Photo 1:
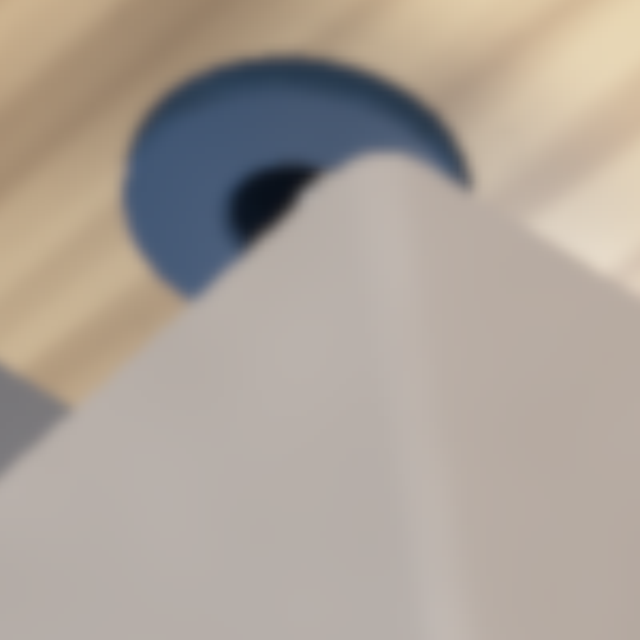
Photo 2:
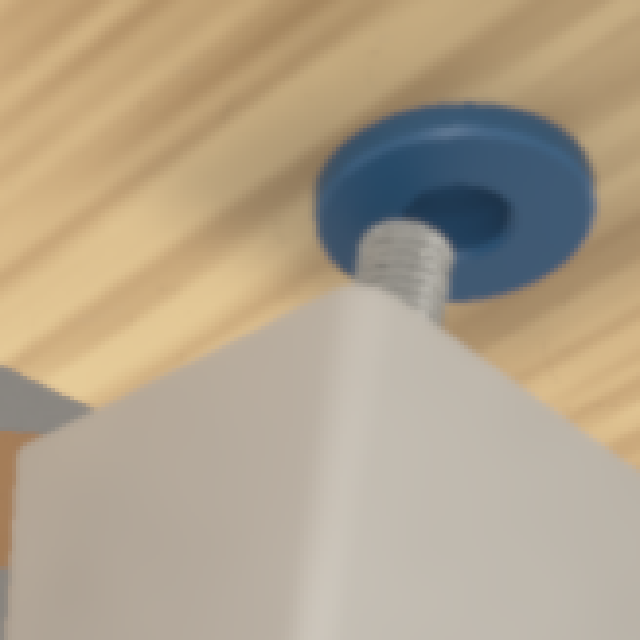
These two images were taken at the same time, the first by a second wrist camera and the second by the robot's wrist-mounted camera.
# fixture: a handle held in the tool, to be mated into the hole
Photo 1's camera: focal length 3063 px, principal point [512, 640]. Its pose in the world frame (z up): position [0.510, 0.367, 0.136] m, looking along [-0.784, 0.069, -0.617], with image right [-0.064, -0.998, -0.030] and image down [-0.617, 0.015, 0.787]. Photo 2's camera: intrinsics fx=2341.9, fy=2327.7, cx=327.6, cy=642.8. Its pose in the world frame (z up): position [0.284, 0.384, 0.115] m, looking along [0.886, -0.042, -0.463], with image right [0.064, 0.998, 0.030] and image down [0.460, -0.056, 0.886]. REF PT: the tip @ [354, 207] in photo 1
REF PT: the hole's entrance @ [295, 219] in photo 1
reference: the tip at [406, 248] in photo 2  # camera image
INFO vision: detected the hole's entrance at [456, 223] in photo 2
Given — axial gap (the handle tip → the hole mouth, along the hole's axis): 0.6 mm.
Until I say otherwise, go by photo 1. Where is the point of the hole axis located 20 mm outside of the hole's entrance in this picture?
[264, 521]
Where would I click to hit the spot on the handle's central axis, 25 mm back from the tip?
[417, 593]
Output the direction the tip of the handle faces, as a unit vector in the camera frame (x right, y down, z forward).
[-0.15, -0.78, 0.61]
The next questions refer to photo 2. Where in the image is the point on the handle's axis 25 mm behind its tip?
[351, 588]
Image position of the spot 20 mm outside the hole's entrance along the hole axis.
[474, 495]
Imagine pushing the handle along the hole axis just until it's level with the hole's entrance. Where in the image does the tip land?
[406, 240]
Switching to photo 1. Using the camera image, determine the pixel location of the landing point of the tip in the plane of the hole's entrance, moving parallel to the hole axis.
[355, 198]
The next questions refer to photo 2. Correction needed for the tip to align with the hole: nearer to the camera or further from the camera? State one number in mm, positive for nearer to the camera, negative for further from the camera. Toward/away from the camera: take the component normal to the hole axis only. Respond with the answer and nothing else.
1.3
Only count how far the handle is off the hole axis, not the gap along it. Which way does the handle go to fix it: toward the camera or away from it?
Toward the camera, 1.3 mm.
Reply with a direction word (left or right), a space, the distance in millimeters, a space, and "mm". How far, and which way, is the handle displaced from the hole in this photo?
left 3.2 mm
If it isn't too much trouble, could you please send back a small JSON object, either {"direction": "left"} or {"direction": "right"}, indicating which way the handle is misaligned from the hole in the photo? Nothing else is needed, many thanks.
{"direction": "left"}
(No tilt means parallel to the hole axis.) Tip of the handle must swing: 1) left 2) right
1
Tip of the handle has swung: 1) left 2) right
2
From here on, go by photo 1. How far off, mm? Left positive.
-2.9 mm
